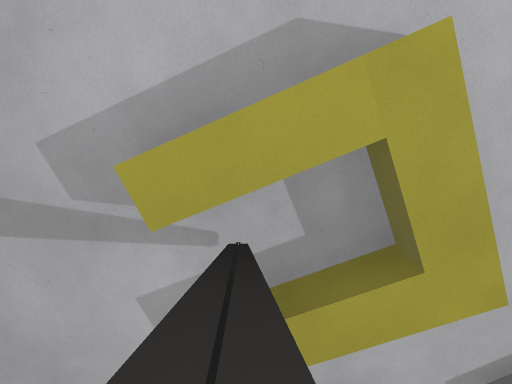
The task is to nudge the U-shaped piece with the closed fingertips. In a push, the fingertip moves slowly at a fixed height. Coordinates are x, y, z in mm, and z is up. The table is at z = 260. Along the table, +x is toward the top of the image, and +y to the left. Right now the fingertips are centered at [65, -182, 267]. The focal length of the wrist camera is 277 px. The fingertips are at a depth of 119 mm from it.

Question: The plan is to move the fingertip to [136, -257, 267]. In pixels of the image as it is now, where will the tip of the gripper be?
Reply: [446, 69]

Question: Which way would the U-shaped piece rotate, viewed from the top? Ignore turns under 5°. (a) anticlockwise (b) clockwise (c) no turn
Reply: b

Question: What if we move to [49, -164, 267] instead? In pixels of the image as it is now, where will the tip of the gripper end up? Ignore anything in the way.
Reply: [198, 282]

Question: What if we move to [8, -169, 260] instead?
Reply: [216, 343]
